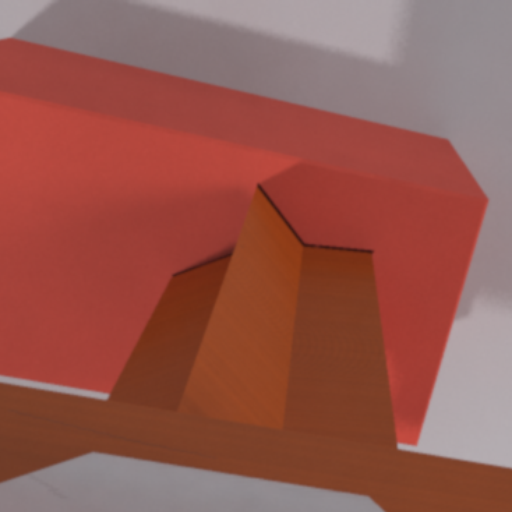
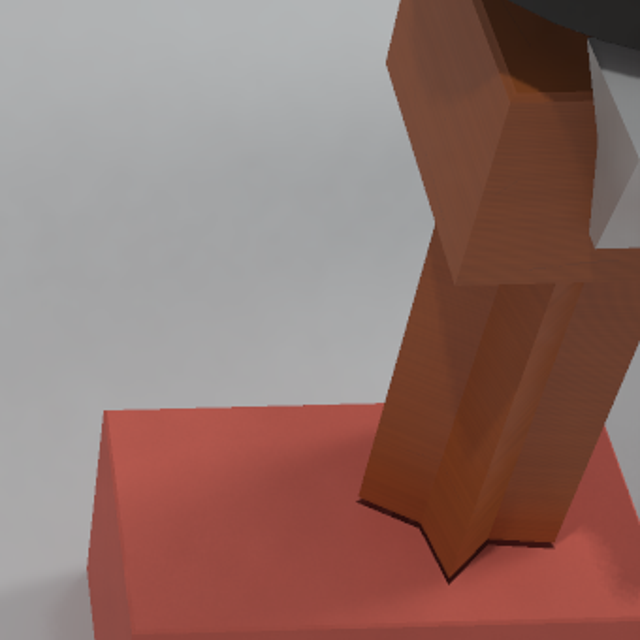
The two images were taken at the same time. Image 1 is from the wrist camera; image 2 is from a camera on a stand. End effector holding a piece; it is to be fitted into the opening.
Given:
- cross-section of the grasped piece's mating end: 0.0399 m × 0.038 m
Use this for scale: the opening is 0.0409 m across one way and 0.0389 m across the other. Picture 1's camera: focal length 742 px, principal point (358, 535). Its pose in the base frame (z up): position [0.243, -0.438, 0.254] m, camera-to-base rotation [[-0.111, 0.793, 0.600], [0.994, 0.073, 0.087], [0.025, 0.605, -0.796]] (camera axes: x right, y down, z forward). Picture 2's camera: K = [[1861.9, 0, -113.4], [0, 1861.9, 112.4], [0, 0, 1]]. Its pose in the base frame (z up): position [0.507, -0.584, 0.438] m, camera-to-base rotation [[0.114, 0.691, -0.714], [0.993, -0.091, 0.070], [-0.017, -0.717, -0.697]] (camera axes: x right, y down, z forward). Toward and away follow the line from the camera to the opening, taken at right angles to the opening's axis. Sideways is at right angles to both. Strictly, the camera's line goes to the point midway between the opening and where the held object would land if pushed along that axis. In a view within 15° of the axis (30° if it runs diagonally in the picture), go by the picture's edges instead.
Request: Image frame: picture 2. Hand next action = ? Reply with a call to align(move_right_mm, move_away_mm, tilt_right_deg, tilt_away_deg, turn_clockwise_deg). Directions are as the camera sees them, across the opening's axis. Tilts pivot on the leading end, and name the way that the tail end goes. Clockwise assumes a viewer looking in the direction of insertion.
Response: align(0.2, 0.0, 0, 0, 0)
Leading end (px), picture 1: (276, 297)
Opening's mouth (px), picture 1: (278, 295)
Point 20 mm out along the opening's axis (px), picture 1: (271, 333)
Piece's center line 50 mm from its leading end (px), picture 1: (256, 416)
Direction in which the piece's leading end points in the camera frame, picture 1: [-0.03, -0.61, 0.79]
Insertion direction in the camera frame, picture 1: [-0.03, -0.61, 0.80]
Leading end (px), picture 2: (457, 494)
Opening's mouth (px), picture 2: (457, 499)
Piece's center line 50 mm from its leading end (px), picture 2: (509, 344)
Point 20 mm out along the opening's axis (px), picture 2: (476, 443)
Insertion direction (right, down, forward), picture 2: [0.02, 0.72, 0.70]
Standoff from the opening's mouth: 1.7 mm
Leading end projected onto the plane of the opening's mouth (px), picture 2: (456, 498)
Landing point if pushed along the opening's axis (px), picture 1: (277, 294)
